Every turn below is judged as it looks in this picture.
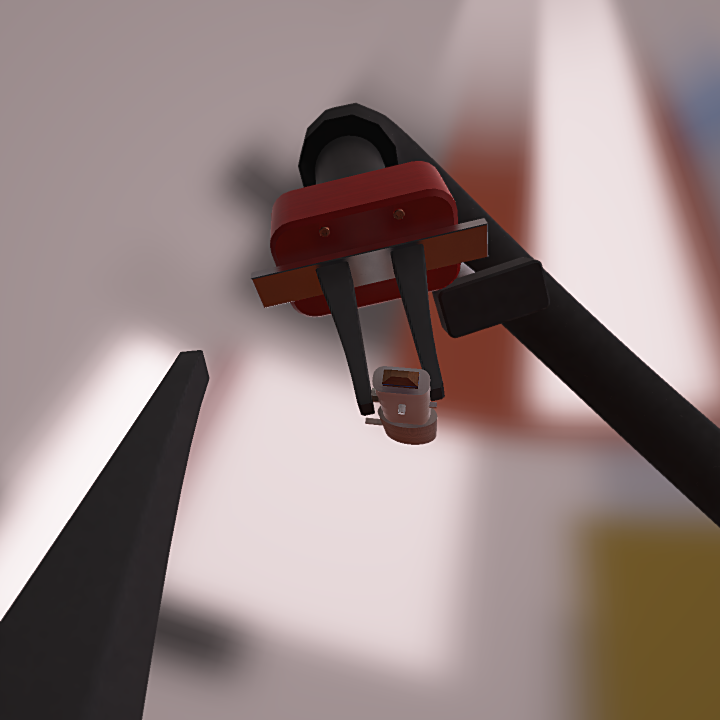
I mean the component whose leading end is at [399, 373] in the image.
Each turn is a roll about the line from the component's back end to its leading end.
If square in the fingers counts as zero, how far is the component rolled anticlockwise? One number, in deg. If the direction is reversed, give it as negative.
-18
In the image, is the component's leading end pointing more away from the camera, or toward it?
toward
